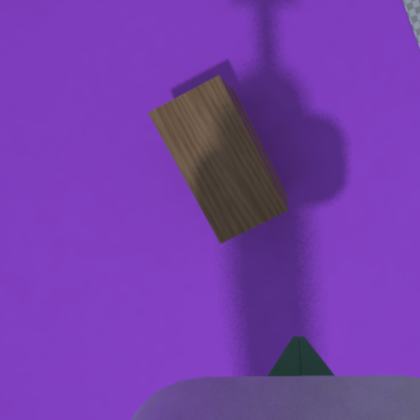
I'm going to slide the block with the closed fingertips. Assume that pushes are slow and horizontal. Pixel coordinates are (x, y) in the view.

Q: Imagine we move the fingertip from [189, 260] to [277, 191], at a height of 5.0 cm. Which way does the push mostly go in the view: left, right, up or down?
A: right

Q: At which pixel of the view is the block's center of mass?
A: [228, 161]

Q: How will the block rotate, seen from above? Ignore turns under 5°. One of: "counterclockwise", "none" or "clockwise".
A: counterclockwise
